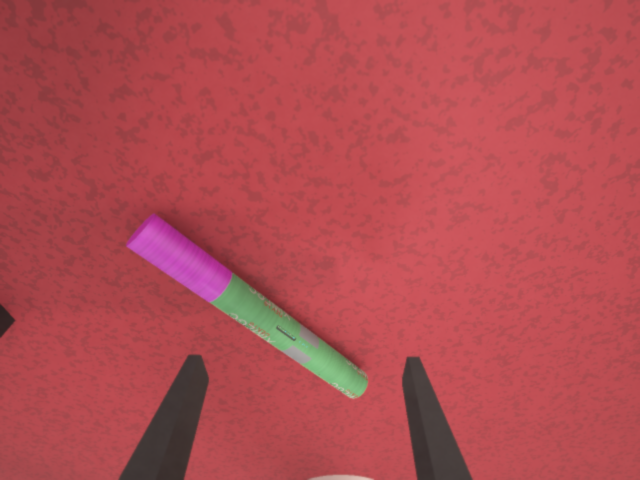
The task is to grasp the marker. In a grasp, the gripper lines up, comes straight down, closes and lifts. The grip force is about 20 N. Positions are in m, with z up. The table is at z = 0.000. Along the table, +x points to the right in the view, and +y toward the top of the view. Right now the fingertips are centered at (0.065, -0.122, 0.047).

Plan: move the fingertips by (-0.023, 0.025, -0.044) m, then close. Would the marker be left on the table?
Yes.
